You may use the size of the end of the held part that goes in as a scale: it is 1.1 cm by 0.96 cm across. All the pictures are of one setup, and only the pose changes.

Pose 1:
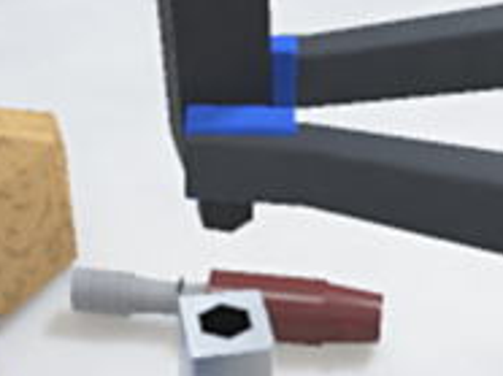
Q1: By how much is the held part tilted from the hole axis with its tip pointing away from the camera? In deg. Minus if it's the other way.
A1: +5

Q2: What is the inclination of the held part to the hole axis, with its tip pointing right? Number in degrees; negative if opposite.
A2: +3

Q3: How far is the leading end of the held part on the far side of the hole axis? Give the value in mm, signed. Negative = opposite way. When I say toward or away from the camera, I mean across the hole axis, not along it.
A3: +2
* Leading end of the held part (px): (225, 216)
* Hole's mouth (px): (224, 321)

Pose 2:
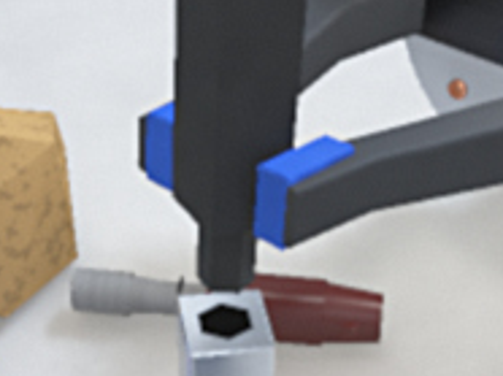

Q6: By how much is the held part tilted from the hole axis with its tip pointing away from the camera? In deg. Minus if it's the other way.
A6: -3

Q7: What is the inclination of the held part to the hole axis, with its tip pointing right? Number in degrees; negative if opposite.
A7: -2

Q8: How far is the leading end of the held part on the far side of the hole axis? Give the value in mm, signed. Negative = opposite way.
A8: 0
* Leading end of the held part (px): (225, 279)
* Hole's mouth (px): (224, 321)

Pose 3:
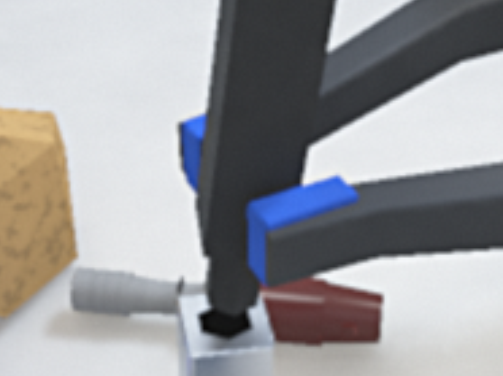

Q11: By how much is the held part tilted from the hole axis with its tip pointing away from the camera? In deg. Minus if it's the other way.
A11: +1

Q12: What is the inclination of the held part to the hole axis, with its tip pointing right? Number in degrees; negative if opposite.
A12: -6

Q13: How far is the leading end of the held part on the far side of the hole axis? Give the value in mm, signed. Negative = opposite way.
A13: +1
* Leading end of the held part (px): (230, 297)
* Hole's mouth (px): (224, 321)

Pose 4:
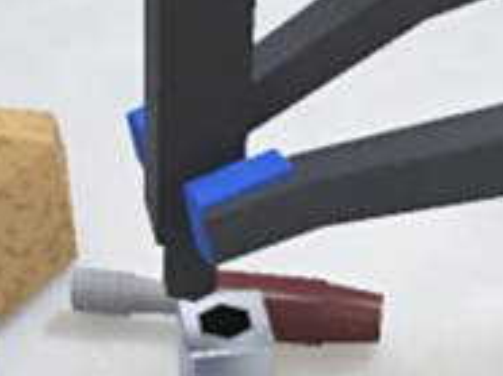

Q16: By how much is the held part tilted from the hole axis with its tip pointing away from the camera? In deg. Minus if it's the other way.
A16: -2

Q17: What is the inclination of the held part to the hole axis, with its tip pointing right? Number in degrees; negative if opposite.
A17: -2

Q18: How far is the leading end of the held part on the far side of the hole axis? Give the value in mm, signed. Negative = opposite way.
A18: +1
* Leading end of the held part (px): (189, 286)
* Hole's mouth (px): (224, 321)

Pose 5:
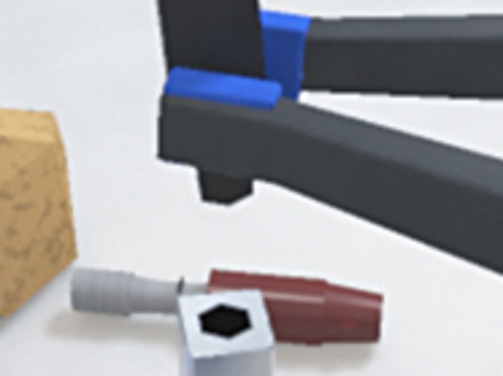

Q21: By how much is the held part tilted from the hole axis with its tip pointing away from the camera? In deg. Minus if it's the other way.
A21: +2

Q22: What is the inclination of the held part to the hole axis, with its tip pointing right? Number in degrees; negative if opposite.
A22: +5

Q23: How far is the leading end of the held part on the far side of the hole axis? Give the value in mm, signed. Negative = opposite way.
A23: 0
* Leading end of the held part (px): (225, 190)
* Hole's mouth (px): (224, 321)
